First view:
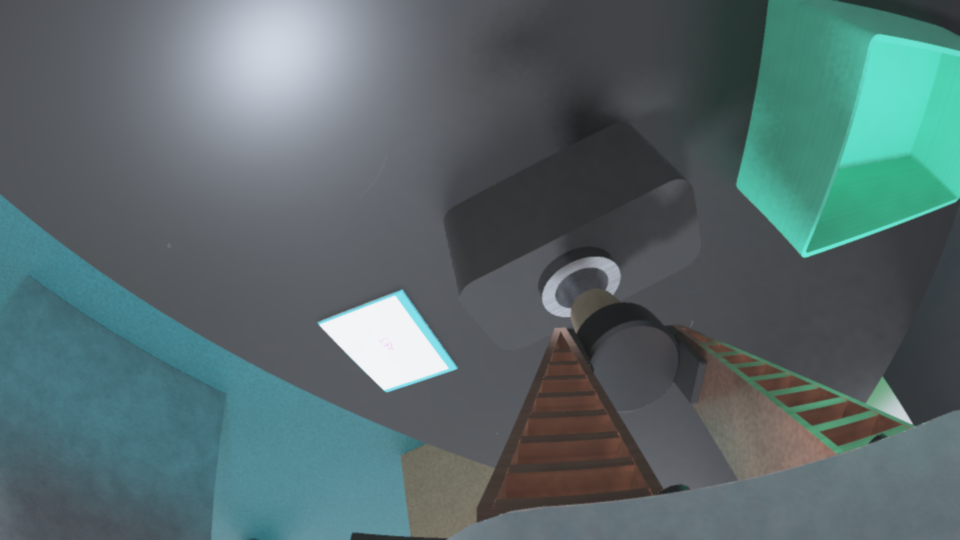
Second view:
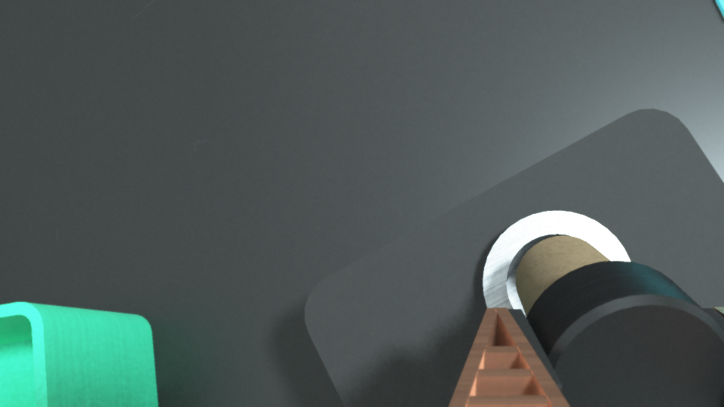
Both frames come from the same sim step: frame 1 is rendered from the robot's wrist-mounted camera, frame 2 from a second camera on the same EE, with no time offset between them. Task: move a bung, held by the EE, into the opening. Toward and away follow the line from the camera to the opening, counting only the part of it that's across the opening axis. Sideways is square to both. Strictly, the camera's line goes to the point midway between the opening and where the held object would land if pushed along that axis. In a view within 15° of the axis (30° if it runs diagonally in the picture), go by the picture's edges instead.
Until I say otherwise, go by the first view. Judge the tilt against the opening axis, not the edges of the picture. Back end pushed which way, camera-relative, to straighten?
Away from the camera.

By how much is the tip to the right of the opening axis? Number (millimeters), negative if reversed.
0.3

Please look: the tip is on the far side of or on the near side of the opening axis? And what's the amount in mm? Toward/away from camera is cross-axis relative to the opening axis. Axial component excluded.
Far side, 0.2 mm
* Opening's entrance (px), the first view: [582, 288]
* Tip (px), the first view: [594, 312]
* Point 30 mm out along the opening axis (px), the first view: [616, 360]
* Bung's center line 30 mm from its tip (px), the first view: [623, 354]
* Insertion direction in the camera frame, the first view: [-0.20, -0.67, 0.72]
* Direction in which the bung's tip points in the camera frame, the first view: [-0.02, -0.28, 0.96]
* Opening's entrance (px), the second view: [557, 283]
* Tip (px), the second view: [560, 278]
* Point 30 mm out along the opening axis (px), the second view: [573, 266]
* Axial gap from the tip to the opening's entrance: 10.7 mm
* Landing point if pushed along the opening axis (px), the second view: [555, 283]
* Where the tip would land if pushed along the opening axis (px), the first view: [583, 288]
